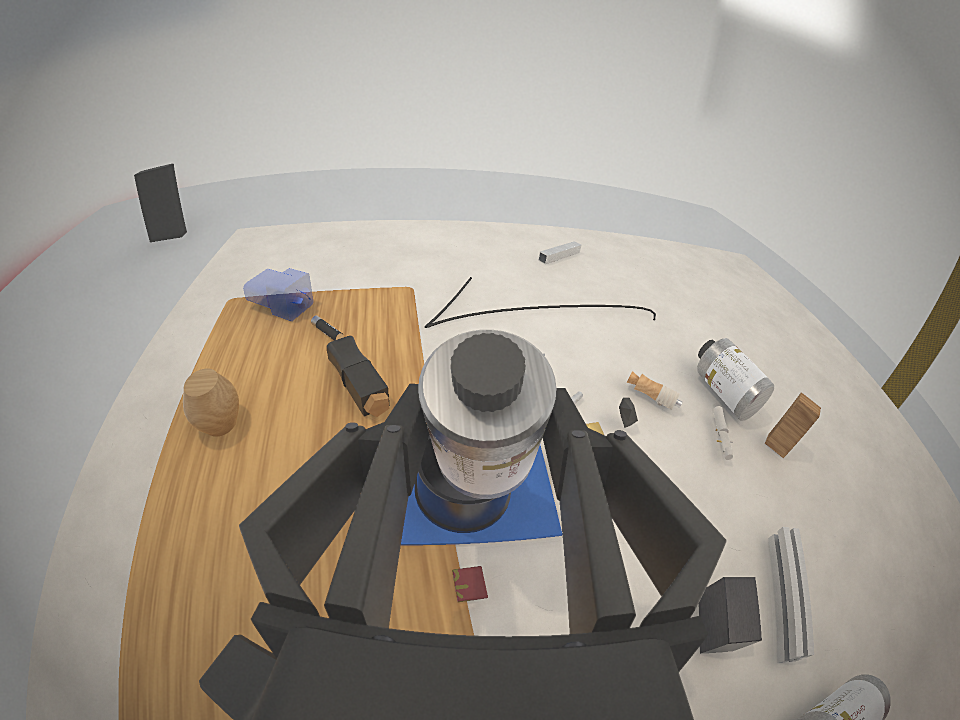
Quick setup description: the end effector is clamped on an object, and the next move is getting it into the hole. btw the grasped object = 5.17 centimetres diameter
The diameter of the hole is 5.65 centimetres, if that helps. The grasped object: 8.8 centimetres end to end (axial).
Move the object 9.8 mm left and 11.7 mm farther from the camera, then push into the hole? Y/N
No. Tilt the object's rear end 4° right and 15° farther from the camera, pivoting on its leading end. Then make that move, and slide it straight in.
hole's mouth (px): [466, 460]
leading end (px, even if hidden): [485, 453]
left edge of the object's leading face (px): [442, 447]
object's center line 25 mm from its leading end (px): [485, 435]
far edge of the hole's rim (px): [473, 425]
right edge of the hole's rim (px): [512, 467]
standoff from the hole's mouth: 26.1 mm
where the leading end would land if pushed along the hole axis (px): [480, 478]
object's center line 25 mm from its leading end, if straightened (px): [491, 424]
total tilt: 16°
